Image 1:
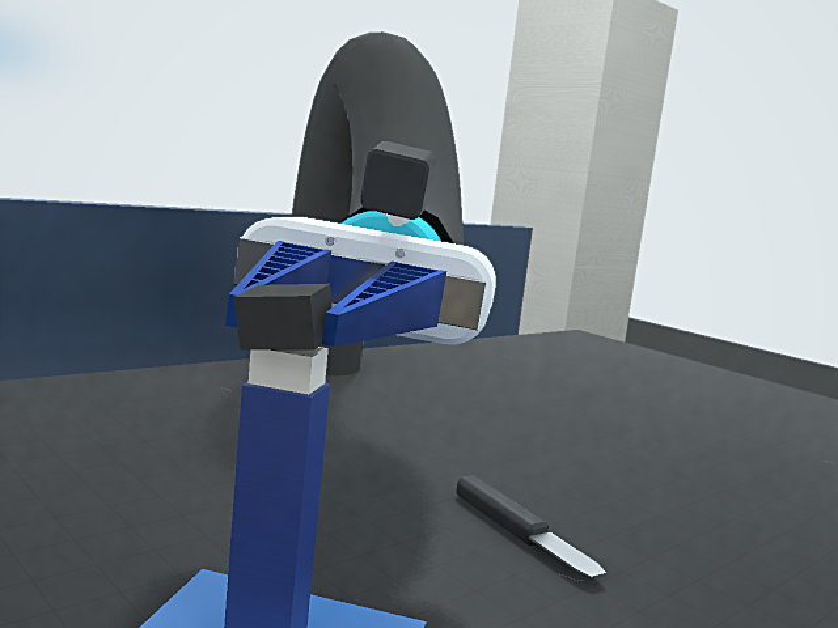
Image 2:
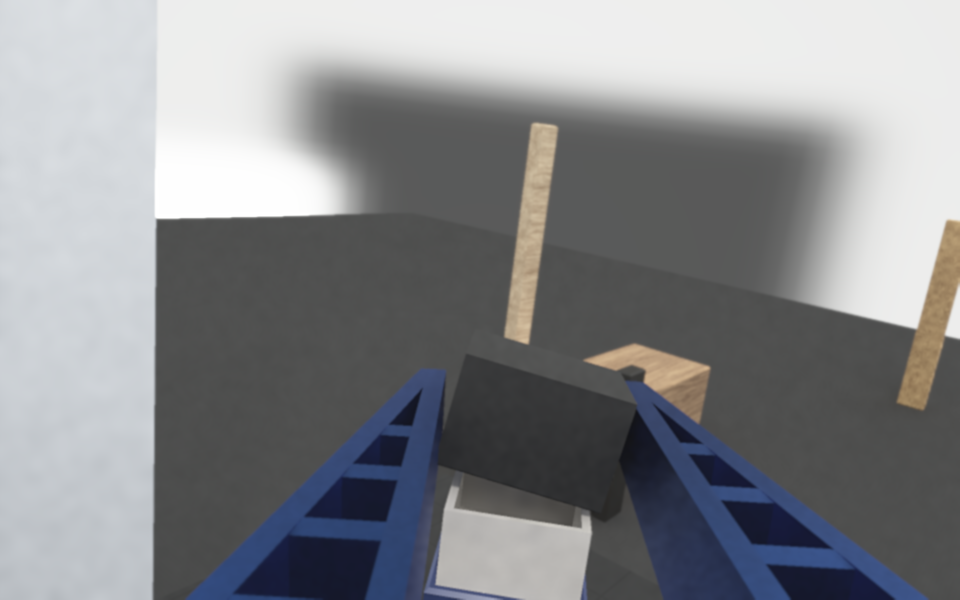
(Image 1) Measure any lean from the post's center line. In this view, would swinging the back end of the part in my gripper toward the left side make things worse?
Yes

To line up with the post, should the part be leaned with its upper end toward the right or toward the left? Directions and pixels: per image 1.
Its upper end should be leaned toward the right.

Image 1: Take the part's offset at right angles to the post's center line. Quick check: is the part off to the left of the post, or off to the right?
It's off to the left.

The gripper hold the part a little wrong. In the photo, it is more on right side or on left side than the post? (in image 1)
Left side

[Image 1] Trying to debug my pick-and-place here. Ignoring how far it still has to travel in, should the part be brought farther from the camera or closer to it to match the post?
Farther

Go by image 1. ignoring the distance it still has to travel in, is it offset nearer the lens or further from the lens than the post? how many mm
nearer the lens, 5 mm
